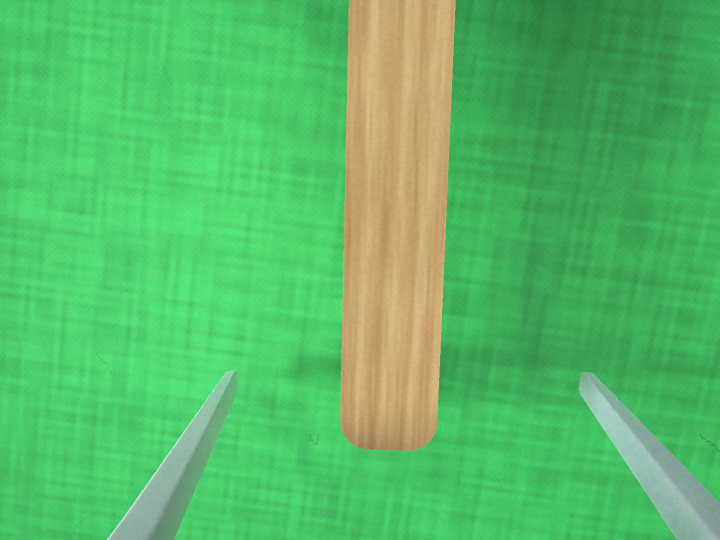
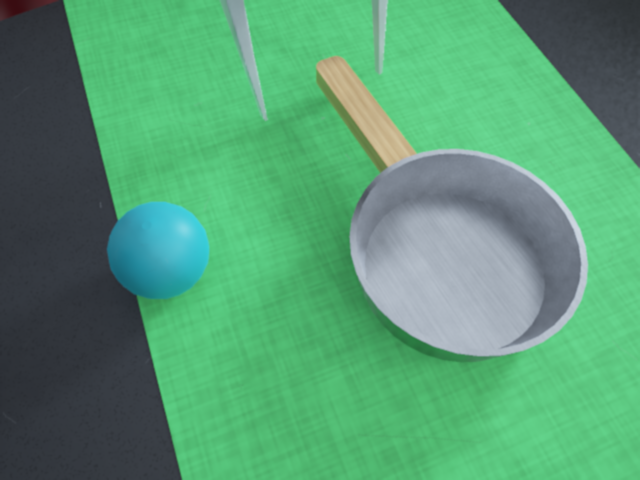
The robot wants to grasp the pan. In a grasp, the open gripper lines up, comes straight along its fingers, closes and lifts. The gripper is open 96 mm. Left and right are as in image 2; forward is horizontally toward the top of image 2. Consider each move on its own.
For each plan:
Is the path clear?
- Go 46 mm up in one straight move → Yes.
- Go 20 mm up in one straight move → Yes.
